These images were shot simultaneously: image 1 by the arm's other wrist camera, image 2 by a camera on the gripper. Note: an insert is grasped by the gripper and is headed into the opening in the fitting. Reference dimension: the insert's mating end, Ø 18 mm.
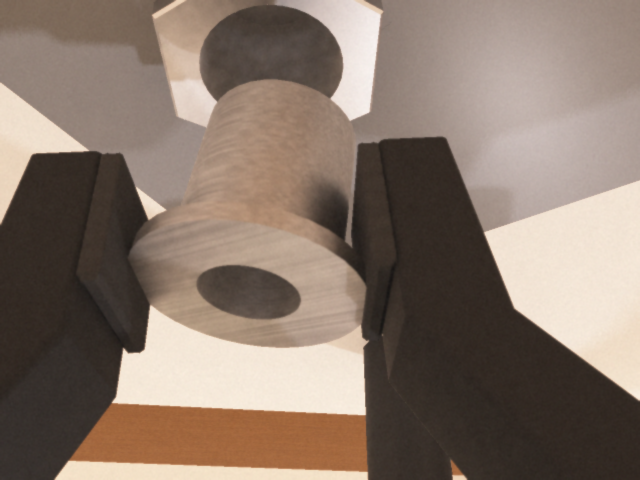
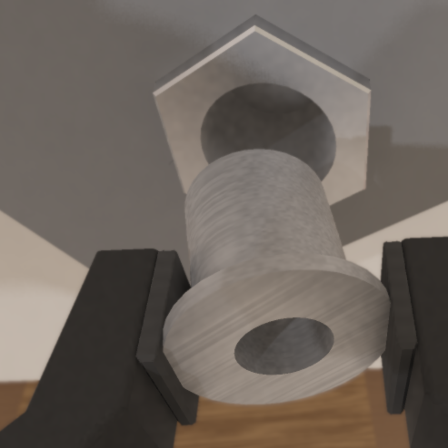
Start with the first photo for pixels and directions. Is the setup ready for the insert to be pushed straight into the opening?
Not yet. Tilt the insert's tail end 10 deg right, pivoting on its leading end. Move the insert 1.1 mm left. Then guide it straight in.
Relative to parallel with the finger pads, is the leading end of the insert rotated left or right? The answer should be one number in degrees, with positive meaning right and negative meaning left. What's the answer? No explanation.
10
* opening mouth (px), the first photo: (272, 69)
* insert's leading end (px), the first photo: (282, 139)
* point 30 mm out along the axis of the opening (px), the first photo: (275, 254)
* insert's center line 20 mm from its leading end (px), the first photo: (252, 278)
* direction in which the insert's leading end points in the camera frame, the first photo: [0.12, -0.81, 0.58]
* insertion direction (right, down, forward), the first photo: [-0.06, -0.82, 0.58]
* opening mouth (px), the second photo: (269, 147)
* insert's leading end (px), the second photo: (257, 209)
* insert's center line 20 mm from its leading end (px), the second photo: (282, 333)
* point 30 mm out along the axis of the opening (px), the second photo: (261, 313)
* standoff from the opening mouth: 13.1 mm
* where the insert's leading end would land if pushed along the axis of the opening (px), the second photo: (261, 147)
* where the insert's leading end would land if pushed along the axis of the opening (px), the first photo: (280, 69)
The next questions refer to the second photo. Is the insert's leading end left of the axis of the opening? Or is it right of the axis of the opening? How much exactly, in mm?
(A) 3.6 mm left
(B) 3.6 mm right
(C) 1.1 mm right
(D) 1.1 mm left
D
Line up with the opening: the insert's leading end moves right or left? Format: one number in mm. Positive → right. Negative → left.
1.1
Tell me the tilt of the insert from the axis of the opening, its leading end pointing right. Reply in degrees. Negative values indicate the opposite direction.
-10
